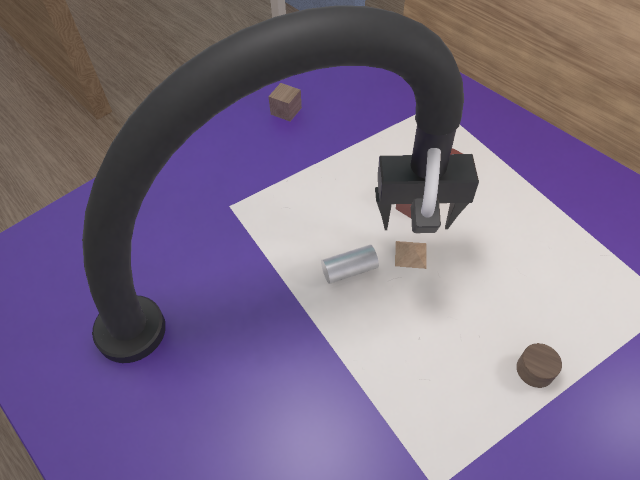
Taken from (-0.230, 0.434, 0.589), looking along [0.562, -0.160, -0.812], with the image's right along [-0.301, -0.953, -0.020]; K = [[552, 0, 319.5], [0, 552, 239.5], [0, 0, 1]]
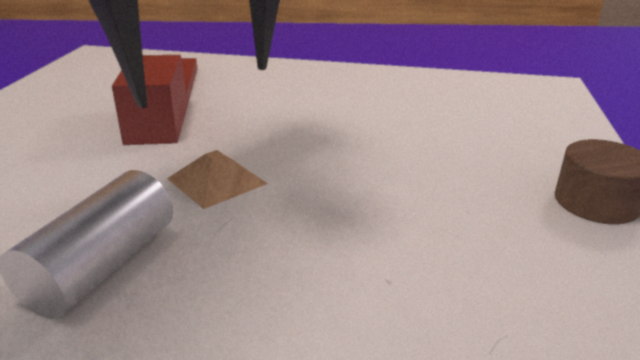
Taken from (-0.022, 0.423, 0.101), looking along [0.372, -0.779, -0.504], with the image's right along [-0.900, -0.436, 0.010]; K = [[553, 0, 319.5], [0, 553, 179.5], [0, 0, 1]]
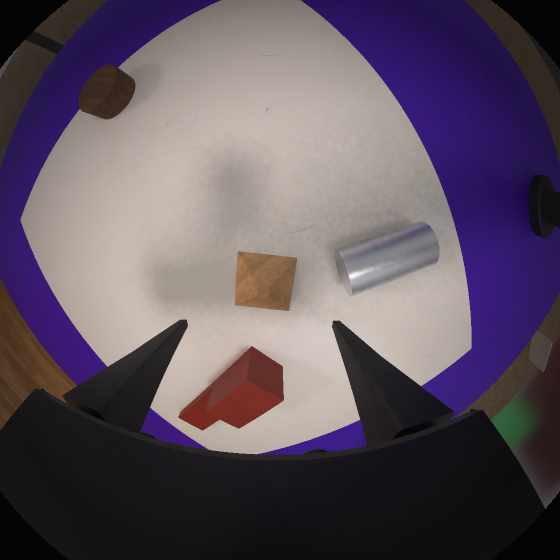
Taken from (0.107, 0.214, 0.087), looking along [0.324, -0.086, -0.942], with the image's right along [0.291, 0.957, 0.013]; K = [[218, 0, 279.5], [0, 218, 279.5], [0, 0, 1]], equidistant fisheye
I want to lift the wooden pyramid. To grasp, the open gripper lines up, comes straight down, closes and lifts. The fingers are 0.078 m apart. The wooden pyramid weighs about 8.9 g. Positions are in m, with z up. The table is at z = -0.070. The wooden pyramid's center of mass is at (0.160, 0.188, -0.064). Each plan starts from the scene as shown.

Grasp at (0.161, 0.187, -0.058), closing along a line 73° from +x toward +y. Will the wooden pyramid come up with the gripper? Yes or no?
No

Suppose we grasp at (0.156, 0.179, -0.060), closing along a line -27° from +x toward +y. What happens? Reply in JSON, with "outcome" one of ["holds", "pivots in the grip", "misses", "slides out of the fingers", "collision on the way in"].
{"outcome": "slides out of the fingers"}
